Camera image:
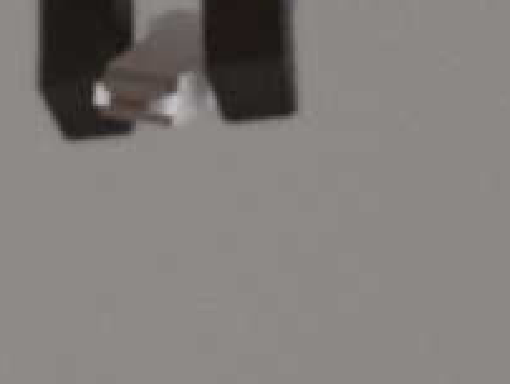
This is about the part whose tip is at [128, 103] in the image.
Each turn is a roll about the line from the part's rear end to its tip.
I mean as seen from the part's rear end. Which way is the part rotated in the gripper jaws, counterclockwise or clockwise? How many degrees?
Counterclockwise, 16 degrees
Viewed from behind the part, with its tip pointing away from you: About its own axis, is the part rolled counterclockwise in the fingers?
Yes
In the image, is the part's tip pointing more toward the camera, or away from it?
Toward
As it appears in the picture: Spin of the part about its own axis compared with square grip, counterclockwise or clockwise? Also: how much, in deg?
Clockwise, 16 degrees
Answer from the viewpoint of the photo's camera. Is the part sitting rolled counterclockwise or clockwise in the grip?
Clockwise
